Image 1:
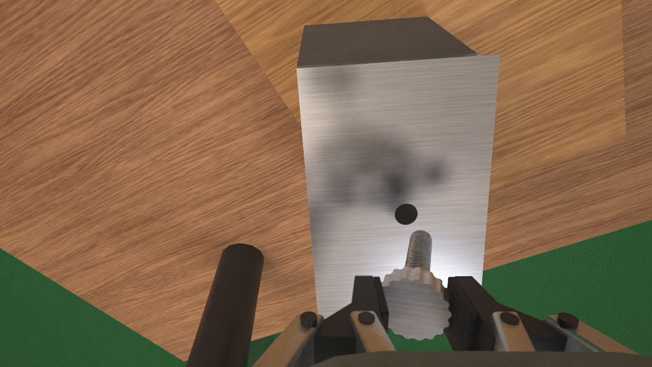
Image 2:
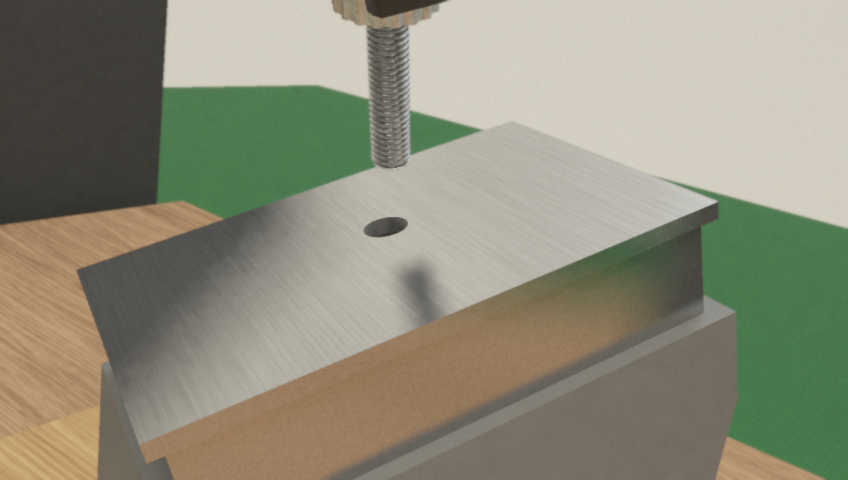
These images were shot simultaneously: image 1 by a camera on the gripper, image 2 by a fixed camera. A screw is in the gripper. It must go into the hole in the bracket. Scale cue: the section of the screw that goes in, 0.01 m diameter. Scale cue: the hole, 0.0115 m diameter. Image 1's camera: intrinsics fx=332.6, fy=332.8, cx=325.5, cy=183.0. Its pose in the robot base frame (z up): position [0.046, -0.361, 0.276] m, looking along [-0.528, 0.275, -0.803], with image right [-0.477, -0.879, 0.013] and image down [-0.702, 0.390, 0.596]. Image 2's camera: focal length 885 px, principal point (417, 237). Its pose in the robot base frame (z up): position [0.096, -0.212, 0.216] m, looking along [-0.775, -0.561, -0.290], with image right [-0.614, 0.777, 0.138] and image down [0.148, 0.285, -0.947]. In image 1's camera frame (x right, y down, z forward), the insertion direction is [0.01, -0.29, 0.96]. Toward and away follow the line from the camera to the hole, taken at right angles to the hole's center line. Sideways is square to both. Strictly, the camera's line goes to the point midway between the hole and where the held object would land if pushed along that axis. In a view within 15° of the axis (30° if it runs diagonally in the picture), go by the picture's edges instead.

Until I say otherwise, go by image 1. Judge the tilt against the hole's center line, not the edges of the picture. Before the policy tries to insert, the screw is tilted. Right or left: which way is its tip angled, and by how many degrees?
Right, 16 degrees
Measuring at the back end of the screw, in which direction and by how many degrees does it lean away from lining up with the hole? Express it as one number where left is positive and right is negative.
+16°
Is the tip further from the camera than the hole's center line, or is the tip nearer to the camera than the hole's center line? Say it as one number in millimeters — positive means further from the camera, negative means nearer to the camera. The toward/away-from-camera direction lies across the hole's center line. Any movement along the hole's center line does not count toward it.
+7.2
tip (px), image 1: (421, 239)
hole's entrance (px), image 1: (406, 214)
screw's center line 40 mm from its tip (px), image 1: (414, 292)
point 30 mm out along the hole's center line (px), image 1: (422, 242)
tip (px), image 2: (391, 160)
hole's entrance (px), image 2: (385, 226)
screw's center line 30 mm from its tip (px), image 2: (388, 53)
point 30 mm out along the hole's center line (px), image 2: (362, 113)
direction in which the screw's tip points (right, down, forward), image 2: [0.00, 0.75, 0.66]
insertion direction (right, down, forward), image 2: [0.17, 0.89, 0.43]
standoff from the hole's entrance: 15.2 mm
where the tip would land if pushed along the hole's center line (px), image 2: (401, 214)
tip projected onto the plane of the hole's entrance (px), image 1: (413, 225)
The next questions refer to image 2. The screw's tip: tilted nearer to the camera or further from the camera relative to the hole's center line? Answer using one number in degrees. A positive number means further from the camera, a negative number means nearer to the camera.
+16
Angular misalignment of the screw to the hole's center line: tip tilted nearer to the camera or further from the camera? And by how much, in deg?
further, 16 degrees
